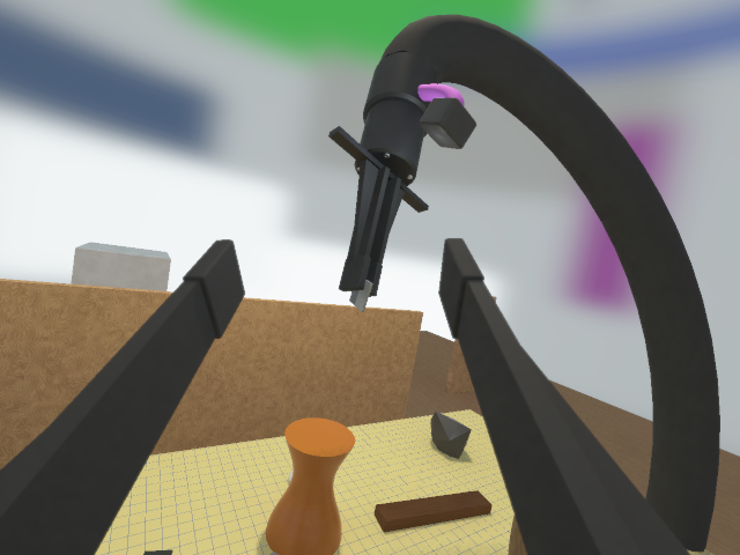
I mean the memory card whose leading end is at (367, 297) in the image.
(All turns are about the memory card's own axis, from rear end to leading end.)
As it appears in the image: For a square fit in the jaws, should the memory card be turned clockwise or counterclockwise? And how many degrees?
Clockwise, 13 deg

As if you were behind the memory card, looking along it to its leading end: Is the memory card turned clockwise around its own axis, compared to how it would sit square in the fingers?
Yes

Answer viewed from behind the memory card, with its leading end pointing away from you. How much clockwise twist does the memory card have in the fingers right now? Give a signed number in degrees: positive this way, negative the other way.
13
